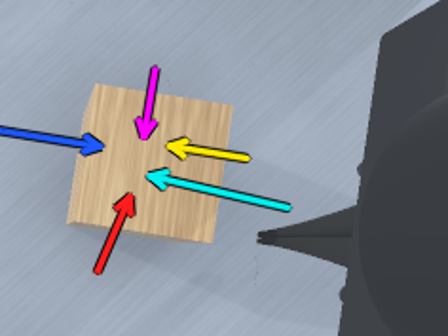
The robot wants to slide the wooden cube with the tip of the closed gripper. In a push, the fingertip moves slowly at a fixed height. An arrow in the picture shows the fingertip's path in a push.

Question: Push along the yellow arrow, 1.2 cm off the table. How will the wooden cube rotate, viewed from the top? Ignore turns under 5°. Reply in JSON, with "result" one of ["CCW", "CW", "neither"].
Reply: {"result": "CCW"}
